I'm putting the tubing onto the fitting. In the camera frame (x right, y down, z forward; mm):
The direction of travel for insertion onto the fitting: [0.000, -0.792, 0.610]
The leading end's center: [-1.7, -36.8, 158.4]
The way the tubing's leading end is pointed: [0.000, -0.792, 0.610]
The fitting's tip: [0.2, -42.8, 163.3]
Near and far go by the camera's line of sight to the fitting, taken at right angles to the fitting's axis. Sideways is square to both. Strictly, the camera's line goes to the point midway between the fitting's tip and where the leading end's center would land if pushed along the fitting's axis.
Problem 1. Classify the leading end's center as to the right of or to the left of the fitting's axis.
left

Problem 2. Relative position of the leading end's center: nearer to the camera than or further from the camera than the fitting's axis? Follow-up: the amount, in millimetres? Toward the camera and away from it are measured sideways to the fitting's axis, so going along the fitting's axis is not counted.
0.1 mm nearer

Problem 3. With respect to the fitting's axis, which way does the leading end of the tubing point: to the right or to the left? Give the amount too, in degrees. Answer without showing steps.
0.0°
